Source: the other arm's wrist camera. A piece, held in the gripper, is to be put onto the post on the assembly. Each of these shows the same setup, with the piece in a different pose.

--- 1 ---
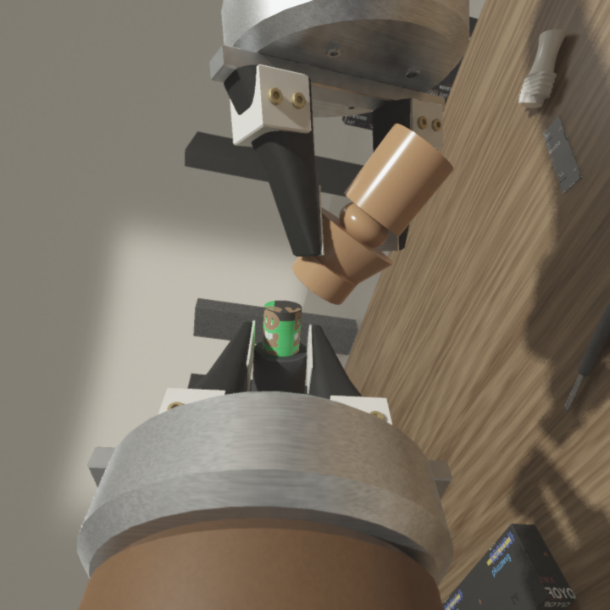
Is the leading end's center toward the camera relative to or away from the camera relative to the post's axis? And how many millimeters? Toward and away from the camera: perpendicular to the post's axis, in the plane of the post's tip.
Away, 6.3 mm

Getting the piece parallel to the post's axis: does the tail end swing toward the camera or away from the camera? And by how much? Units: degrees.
Away, 4°

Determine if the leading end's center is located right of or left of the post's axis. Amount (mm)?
Right, 12.5 mm

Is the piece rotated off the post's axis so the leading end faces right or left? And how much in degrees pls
Left, 32°
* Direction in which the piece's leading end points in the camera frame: [-0.58, 0.74, 0.33]

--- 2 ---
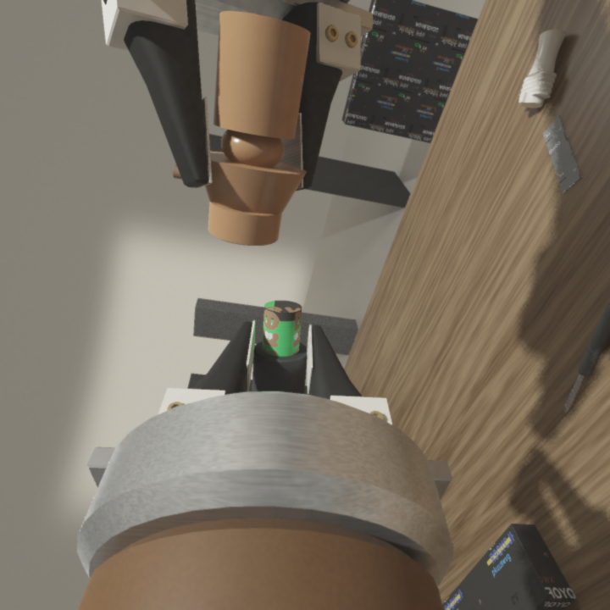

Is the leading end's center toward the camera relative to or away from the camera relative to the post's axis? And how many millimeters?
Toward, 2.1 mm

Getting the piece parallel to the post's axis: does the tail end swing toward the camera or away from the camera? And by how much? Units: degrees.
Away, 9°

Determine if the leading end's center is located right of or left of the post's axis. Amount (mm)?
Left, 15.5 mm

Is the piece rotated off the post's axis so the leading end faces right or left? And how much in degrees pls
Left, 5°
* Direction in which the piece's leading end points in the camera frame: [-0.17, 0.87, 0.45]

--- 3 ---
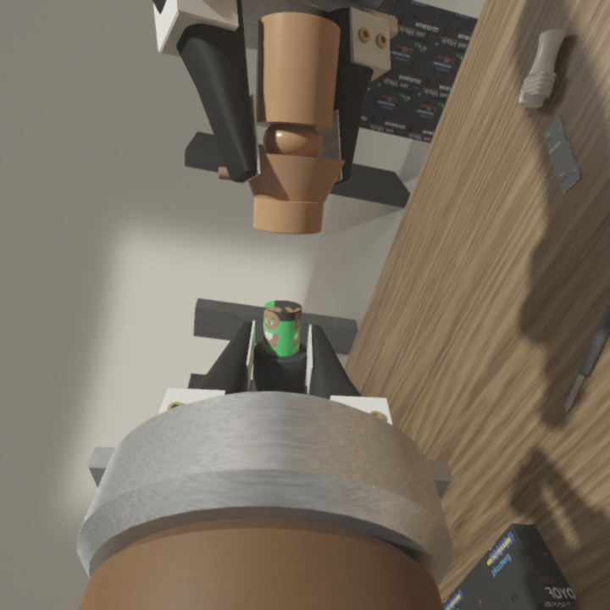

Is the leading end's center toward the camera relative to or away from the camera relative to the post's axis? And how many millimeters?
0.0 mm

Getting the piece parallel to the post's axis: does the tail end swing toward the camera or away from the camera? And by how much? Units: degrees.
0°

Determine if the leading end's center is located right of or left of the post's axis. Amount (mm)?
0.0 mm

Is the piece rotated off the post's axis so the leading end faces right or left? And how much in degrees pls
0°
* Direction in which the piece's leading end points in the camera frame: [-0.07, 0.94, 0.33]
